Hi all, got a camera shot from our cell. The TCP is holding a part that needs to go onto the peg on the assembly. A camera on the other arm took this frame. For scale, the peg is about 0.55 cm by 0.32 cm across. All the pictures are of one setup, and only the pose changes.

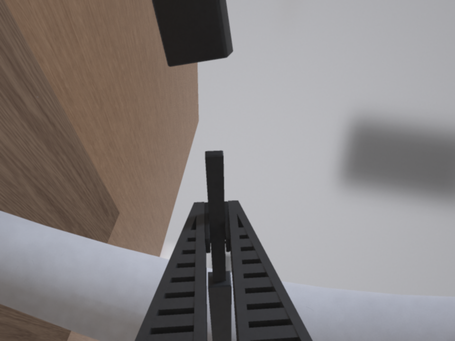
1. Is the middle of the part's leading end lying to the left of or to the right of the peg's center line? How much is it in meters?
Left, 0.002 m
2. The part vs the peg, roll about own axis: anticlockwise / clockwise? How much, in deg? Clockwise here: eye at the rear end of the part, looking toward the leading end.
Clockwise, 10°
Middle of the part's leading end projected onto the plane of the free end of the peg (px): (208, 158)
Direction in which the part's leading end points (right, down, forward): [0.16, 0.87, 0.46]

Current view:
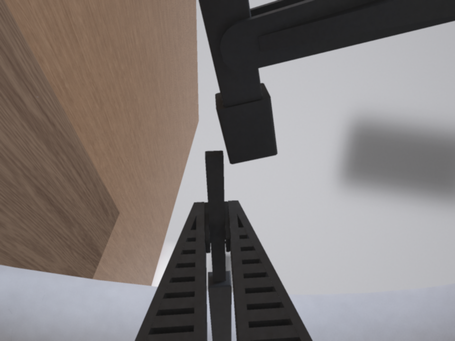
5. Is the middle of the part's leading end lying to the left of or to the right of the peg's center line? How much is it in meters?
Right, 0.011 m
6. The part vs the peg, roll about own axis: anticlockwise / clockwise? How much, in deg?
0°
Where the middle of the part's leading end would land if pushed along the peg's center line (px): (251, 154)
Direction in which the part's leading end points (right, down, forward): [0.21, 0.78, 0.58]

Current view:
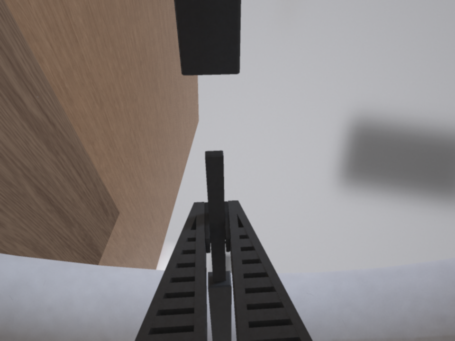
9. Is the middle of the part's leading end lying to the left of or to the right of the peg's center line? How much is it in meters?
0.000 m
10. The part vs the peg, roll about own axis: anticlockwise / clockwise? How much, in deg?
0°
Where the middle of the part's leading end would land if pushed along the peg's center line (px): (214, 152)
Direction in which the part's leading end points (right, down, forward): [0.01, 0.81, 0.58]

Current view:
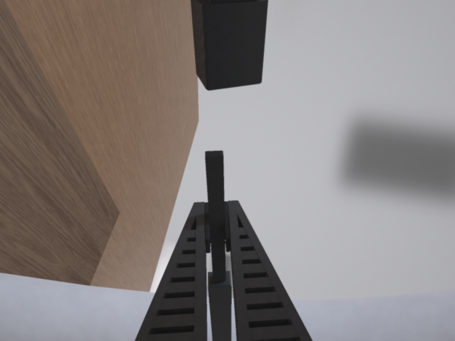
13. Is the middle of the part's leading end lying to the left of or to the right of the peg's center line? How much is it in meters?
Right, 0.004 m
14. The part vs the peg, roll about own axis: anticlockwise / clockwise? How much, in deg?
Anticlockwise, 14°
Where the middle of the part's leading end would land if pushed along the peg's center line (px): (228, 157)
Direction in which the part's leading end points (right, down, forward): [0.00, 0.77, 0.64]

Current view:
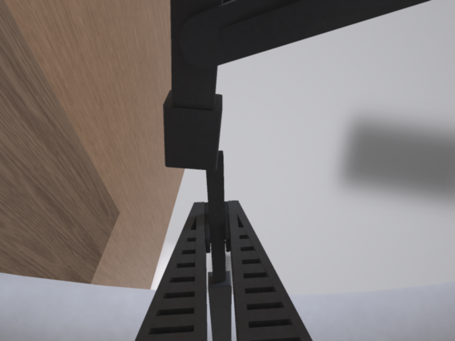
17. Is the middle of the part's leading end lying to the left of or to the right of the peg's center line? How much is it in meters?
Left, 0.006 m
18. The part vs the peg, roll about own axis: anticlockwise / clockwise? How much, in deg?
Clockwise, 3°
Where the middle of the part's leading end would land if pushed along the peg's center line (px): (193, 163)
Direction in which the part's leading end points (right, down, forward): [-0.10, 0.81, 0.57]

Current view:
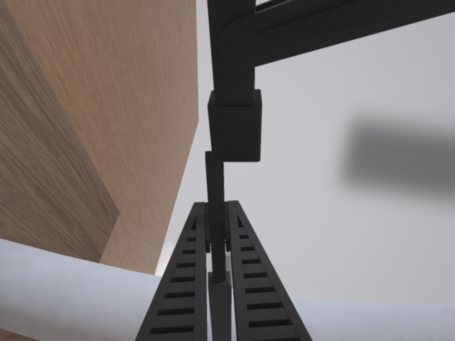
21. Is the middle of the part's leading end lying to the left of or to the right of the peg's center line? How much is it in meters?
Right, 0.007 m
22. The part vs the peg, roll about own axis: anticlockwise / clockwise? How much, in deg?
Clockwise, 7°
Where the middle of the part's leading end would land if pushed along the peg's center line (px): (236, 153)
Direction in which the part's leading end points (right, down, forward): [0.05, 0.80, 0.60]

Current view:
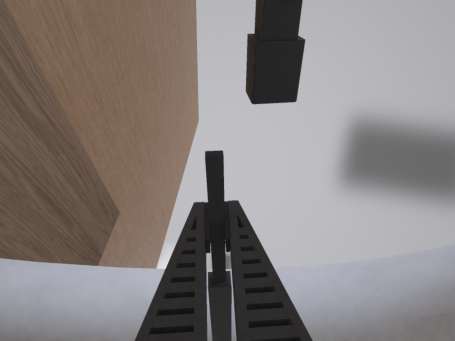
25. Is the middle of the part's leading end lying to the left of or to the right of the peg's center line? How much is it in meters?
Right, 0.016 m
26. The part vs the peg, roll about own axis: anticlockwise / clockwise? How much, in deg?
Anticlockwise, 3°
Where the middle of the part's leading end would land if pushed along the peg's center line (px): (266, 133)
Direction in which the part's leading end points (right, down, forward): [0.01, 0.81, 0.58]

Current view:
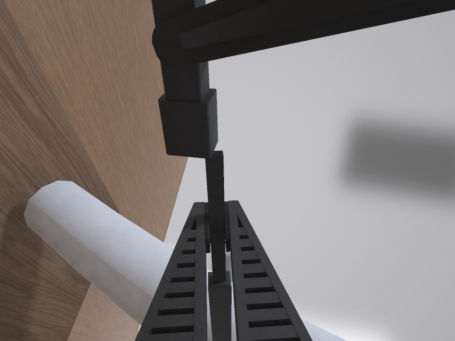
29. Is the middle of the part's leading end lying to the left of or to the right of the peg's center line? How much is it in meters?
Left, 0.006 m
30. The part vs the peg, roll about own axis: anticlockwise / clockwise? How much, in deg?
Clockwise, 14°
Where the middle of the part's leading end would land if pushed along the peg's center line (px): (193, 148)
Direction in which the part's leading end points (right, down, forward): [0.01, 0.81, 0.58]
